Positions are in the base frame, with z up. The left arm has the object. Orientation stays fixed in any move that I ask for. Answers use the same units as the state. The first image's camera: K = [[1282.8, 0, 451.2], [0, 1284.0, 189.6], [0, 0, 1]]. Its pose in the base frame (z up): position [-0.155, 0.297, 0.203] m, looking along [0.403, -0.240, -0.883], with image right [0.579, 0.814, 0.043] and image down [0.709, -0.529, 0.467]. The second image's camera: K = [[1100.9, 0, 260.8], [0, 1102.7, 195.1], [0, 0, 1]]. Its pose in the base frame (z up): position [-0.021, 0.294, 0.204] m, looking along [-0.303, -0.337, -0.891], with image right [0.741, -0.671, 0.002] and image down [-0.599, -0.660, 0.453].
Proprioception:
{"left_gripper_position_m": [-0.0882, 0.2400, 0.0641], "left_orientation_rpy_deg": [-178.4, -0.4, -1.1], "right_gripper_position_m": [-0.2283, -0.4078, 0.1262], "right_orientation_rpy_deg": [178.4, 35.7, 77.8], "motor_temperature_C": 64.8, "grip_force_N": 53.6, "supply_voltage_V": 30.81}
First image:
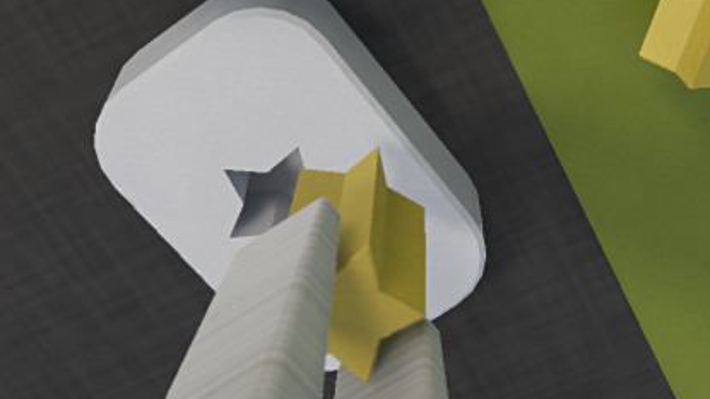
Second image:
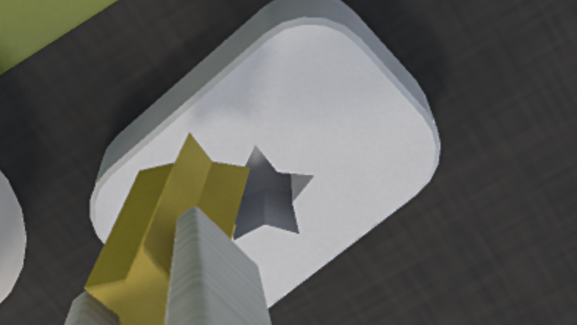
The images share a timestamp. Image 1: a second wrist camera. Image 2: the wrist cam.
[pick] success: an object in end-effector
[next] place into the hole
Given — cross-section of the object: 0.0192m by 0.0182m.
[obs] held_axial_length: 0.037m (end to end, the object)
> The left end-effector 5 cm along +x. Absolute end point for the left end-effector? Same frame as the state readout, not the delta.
[-0.0382, 0.2400, 0.0641]
